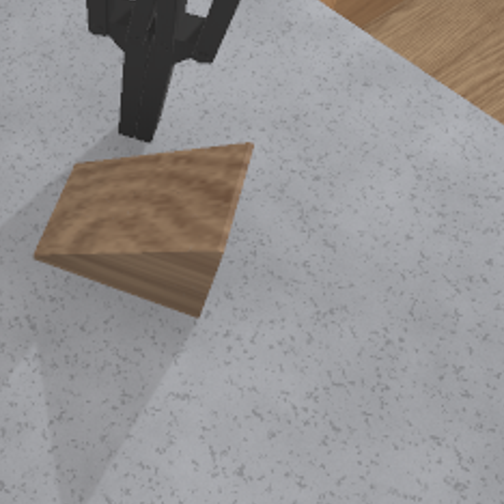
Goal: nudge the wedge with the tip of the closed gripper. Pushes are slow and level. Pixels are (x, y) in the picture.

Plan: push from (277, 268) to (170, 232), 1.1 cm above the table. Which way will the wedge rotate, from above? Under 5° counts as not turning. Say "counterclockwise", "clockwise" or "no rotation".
no rotation
